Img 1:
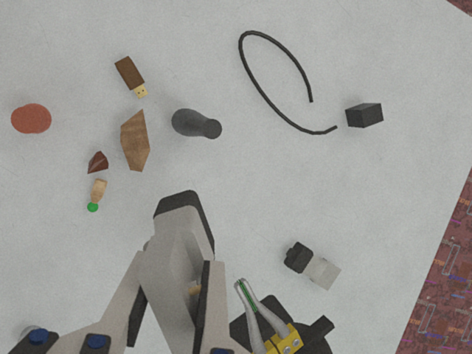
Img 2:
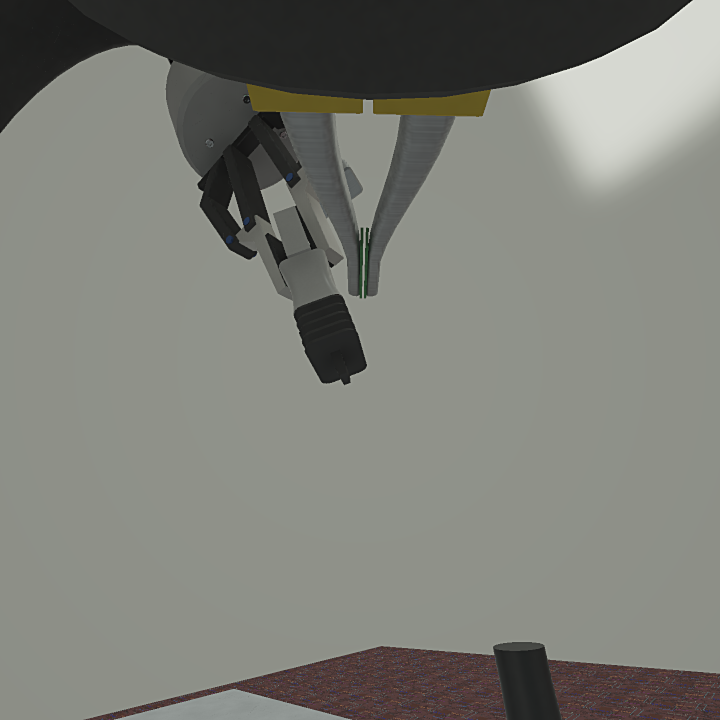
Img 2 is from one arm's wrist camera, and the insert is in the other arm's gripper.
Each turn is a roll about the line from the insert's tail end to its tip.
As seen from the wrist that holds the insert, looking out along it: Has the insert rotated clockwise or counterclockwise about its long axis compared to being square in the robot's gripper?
counterclockwise
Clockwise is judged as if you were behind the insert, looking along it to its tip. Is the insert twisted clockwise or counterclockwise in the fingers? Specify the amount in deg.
counterclockwise, 26.9 degrees
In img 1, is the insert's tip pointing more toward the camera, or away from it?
away
